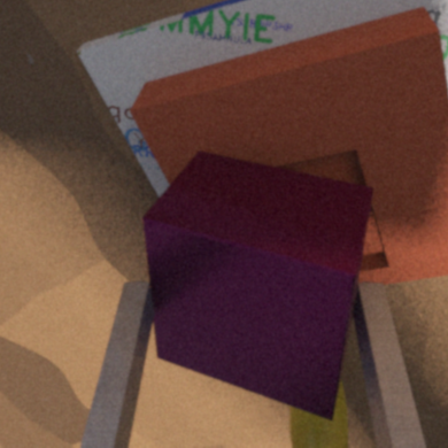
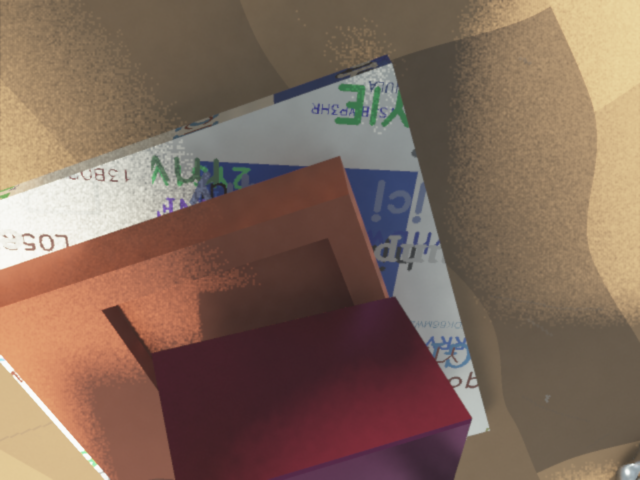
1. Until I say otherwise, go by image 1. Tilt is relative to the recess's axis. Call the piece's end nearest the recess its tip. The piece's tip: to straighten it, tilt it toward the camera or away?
Toward, by 5.6°.
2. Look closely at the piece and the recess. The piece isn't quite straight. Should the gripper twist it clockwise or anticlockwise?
anticlockwise
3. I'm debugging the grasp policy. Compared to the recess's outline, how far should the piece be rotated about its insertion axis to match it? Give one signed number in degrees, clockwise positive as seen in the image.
-18.7°
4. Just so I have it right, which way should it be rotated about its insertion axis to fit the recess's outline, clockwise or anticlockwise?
Anticlockwise
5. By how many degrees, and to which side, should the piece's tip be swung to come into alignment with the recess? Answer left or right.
14.9 degrees, left
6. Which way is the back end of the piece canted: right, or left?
It's canted left.
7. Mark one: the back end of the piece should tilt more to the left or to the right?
right
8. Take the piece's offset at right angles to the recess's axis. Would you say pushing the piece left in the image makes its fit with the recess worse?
Yes
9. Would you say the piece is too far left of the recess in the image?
Yes
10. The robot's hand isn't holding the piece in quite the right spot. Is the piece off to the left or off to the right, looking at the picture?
It's off to the left.
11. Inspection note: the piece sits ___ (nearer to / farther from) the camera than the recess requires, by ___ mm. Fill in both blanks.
Nearer to, 4.3 mm
